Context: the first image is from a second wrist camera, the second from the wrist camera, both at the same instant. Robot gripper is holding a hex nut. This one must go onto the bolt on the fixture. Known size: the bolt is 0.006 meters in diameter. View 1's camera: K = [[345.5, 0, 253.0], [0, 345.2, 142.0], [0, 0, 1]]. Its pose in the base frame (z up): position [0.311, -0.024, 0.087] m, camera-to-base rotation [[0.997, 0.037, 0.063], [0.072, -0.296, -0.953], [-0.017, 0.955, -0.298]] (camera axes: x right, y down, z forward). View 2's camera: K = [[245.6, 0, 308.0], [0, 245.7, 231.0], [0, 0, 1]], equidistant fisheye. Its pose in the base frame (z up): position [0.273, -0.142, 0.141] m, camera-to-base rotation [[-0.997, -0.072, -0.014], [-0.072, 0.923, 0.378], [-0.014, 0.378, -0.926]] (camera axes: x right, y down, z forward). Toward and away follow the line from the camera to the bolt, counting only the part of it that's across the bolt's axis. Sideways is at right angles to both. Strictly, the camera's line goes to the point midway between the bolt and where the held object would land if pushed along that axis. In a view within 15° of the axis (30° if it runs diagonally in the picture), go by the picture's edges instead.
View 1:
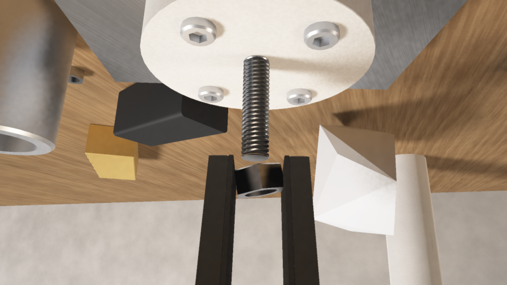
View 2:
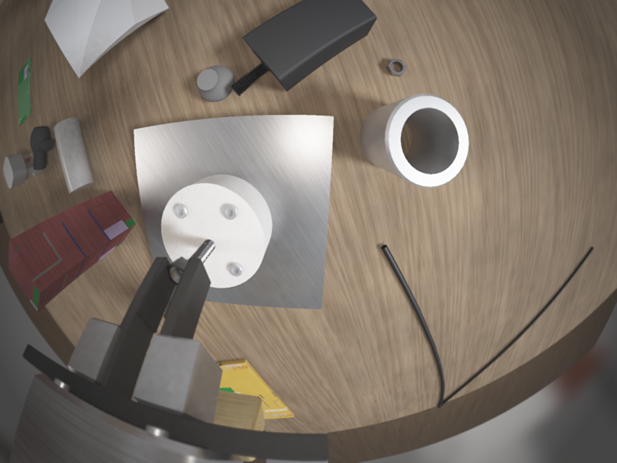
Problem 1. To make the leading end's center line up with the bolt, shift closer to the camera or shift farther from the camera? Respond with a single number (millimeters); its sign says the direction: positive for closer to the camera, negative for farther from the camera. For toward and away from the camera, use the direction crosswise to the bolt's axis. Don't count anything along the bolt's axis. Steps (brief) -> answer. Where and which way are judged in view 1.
View 1: leading end at (256, 169), bolt at (255, 158)
View 2: leading end at (185, 268), bolt at (189, 270)
Let g be the gap along the axis, d the offset away from view 1's camera, and s the offset to the right in view 1
s ≈ 0.4 mm
In view 1 it looks 2.3 mm out along the axis: 0.97 g + 0.25 d = 2.3
In view 2 it looks -1.4 mm across the axis (right is positive): -0.71 d - 0.7 s = -1.4
Solving: g = 2.0 mm, d = 1.6 mm
Answer: 1.6
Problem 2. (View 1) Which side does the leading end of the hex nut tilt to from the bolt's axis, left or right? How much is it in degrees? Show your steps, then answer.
Leading end at (256, 169)
10 mm back along its center line: (265, 216)
If it were straight, that would be at (255, 217)
The difference has a component of 9.2 px right
At about 4.97 px/mm, that's 9.2 / 4.97 = 1.9 mm
Its back end leans asin(1.9 / 10) = 11° that way, so its leading end points left
Answer: 11 degrees left
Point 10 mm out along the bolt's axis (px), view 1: (254, 207)
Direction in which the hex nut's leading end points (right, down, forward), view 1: [-0.17, -0.94, 0.28]
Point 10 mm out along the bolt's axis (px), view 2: (177, 284)
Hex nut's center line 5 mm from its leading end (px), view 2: (177, 275)
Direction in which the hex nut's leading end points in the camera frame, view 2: [0.20, -0.36, 0.91]
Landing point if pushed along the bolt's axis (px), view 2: (187, 266)
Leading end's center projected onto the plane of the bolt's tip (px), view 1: (256, 160)
